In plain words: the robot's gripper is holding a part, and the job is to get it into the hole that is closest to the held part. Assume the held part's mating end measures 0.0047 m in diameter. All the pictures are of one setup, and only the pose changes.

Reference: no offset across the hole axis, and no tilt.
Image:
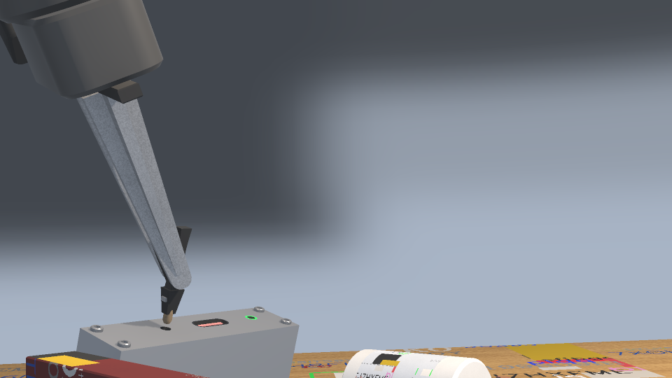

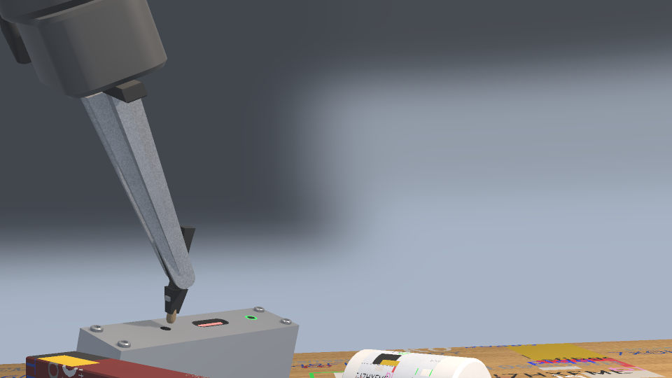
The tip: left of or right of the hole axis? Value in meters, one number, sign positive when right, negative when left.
0.002

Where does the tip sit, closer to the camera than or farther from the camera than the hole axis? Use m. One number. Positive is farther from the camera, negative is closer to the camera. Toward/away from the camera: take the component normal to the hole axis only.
0.000

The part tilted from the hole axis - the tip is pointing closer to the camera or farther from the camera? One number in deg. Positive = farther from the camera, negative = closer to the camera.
0
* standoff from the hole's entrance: 0.003 m

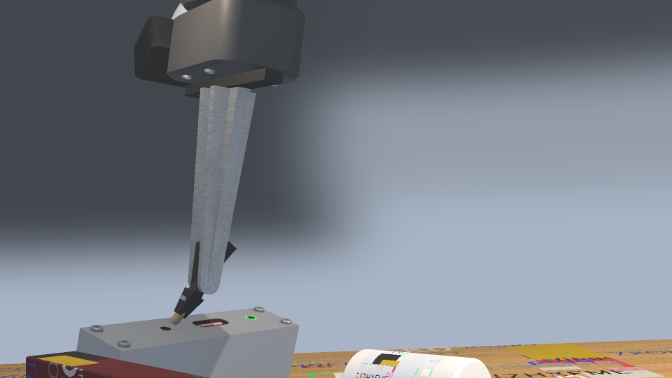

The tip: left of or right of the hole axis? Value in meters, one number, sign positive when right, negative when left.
0.003

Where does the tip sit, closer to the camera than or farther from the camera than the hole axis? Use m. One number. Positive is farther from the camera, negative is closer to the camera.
0.001

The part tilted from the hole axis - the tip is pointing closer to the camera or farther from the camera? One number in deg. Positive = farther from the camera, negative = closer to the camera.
-20
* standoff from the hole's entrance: 0.003 m

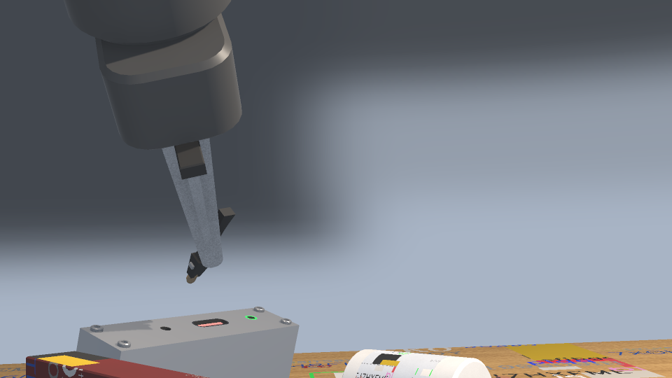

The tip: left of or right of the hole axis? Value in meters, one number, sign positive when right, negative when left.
0.008

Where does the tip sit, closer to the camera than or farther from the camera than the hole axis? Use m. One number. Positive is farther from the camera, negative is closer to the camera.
0.001

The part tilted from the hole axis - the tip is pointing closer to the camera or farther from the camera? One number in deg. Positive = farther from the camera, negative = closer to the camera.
29
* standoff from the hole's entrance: 0.026 m

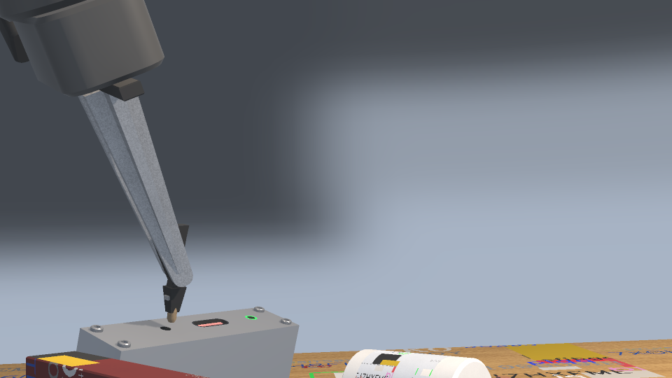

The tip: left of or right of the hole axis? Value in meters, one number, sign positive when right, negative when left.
0.002

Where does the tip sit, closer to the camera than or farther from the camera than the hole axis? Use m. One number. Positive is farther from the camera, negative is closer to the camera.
0.000

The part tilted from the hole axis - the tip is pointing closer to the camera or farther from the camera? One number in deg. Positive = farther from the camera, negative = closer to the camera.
-2
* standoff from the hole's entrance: 0.004 m

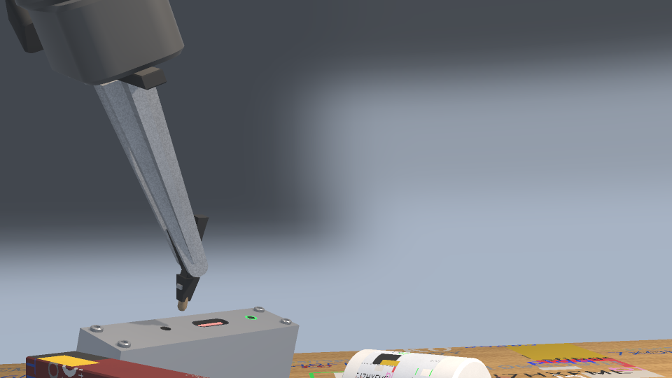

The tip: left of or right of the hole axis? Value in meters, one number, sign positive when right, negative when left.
0.006

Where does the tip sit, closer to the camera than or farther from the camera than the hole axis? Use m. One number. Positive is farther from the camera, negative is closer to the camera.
0.002

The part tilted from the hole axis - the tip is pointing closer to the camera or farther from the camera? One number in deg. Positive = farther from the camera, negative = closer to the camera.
3
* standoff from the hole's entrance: 0.010 m

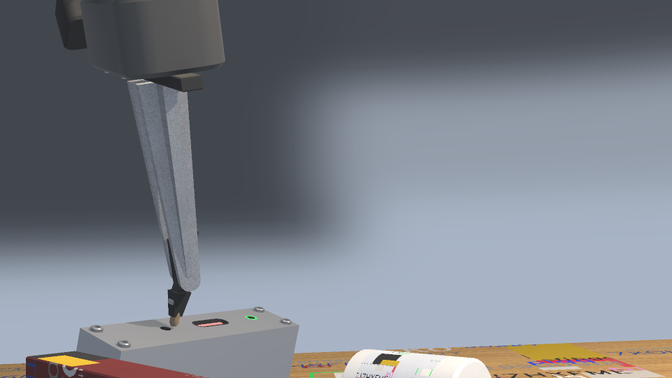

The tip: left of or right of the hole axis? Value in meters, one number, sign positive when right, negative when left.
0.004

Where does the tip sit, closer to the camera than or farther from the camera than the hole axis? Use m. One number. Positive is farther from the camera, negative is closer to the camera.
0.001

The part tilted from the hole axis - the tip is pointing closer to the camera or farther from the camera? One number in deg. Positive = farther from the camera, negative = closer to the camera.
0
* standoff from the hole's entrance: 0.002 m

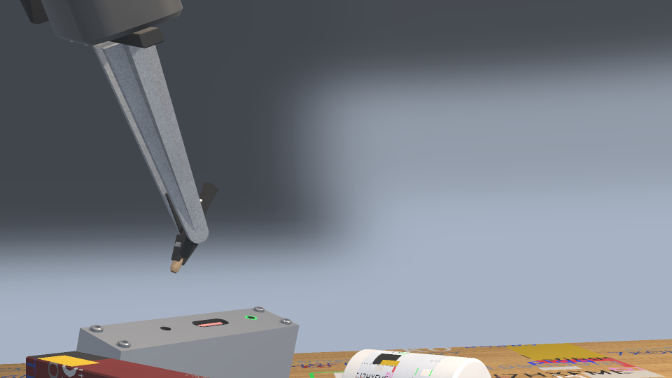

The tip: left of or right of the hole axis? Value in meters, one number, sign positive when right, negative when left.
-0.001

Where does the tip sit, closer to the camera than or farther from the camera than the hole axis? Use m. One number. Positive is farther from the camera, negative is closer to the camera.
-0.002

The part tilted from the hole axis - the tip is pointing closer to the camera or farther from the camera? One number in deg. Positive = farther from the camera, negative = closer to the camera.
-28
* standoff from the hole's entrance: 0.030 m
